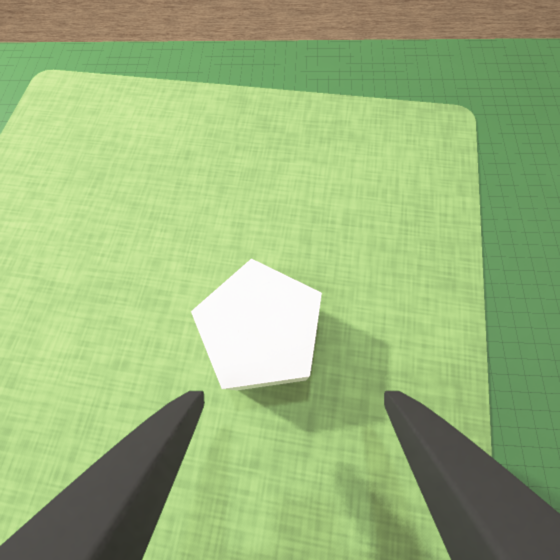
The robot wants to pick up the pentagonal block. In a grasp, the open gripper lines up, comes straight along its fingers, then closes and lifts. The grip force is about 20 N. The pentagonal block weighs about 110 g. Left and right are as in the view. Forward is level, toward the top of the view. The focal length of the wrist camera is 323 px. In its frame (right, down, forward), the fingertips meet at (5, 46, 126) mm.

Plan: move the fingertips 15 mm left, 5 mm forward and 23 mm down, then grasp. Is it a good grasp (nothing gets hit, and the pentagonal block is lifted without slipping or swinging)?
No.
